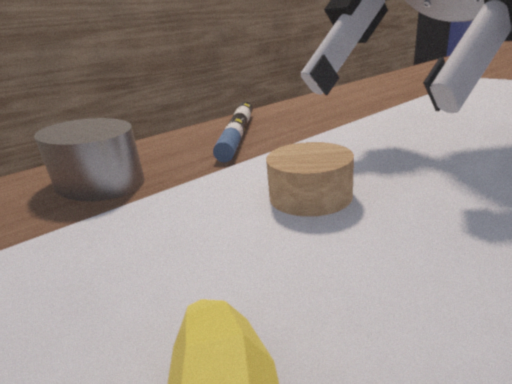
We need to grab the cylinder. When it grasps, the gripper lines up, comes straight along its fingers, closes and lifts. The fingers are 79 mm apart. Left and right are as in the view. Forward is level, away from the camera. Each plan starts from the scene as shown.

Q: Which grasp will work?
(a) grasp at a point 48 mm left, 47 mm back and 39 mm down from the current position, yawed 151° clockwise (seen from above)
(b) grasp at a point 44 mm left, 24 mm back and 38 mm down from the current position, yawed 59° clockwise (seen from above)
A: (b)
